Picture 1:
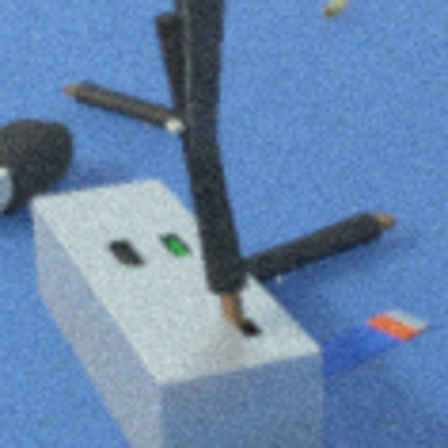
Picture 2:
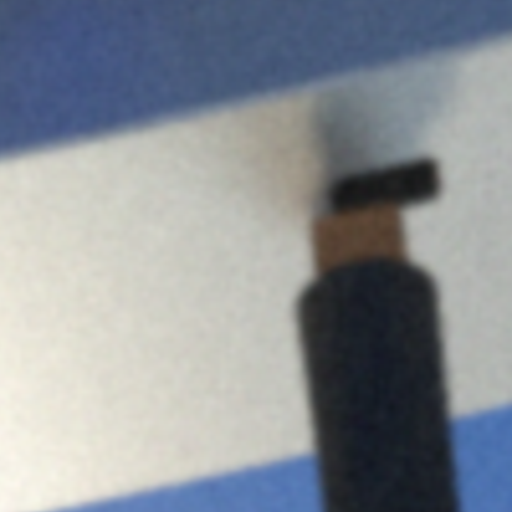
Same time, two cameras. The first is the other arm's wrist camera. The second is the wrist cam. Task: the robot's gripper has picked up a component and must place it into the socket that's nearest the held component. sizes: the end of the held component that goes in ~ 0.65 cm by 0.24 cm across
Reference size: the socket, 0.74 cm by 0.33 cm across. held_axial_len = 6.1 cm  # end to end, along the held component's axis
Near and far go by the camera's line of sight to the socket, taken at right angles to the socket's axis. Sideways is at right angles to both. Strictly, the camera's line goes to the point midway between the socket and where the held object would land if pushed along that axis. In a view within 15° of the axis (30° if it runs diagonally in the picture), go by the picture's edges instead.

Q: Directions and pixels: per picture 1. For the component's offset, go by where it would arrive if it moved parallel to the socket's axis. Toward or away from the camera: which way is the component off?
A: Away from the camera
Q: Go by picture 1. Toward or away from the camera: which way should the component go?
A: Toward the camera
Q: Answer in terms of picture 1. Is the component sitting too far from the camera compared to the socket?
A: Yes
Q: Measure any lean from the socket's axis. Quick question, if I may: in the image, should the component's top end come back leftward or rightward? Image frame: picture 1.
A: It should come back 10° rightward.
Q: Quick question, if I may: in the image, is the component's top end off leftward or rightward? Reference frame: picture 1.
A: It is off 10° leftward.
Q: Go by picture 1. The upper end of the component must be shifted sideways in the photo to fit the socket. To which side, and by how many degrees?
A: Right, 10°
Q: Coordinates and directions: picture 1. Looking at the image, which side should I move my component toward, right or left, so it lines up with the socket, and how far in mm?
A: Right, 2 mm
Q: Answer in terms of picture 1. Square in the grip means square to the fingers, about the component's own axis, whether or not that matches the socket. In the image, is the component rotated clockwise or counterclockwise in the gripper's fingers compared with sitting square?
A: counterclockwise
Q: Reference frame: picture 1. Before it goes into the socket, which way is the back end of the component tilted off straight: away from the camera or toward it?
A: The back end is tilted 4° away from the camera.
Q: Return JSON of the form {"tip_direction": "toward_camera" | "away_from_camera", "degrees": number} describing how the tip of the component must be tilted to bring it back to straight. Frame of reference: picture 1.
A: {"tip_direction": "away_from_camera", "degrees": 4}
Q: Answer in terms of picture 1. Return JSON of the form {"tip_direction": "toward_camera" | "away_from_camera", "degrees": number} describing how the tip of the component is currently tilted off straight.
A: {"tip_direction": "toward_camera", "degrees": 4}
